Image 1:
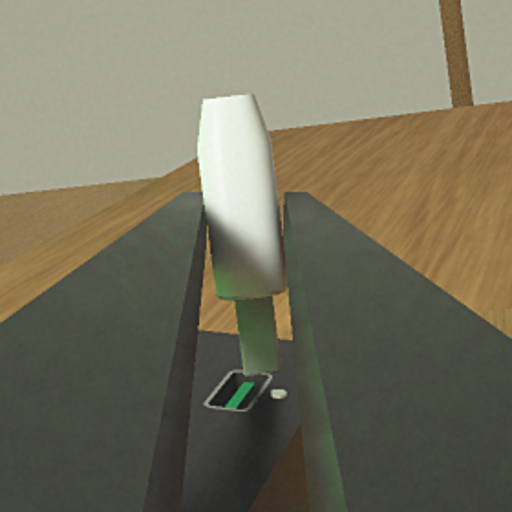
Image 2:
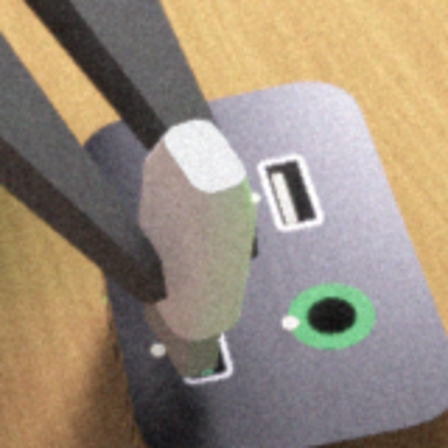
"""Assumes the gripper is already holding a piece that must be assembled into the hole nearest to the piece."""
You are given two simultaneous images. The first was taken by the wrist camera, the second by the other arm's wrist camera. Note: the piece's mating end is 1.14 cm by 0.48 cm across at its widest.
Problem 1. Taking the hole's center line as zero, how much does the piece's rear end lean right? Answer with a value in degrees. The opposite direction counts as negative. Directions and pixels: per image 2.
9.8
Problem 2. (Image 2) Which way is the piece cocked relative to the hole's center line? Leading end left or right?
Left
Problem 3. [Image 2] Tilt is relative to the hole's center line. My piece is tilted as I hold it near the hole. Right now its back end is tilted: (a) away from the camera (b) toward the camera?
b
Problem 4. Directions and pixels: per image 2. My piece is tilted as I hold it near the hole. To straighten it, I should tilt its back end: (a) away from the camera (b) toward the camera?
a
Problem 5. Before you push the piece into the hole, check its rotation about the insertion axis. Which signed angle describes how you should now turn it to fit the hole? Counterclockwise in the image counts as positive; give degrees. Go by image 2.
-17.0°
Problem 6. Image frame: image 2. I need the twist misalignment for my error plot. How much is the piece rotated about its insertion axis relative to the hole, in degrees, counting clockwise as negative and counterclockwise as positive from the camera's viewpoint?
17.0°
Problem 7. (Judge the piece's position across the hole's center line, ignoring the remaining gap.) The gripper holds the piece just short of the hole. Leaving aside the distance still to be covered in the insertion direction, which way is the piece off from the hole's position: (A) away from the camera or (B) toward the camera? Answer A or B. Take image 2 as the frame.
B
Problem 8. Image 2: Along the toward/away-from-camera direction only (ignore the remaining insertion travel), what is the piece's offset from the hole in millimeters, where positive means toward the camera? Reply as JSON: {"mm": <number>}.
{"mm": 2}
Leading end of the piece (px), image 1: [262, 364]
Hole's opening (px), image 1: [239, 390]
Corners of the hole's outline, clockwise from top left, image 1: [233, 371], [270, 375], [245, 410], [206, 405]
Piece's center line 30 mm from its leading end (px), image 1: [234, 138]
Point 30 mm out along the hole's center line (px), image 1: [239, 168]
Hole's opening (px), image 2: [199, 343]
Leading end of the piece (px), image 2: [179, 341]
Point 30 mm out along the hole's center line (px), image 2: [176, 177]
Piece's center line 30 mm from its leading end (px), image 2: [200, 186]
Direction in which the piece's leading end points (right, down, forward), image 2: [-0.04, 0.66, 0.75]
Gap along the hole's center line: 0.3 cm
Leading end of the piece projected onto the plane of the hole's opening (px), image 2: [182, 358]
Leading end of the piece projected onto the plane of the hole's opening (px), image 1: [262, 387]
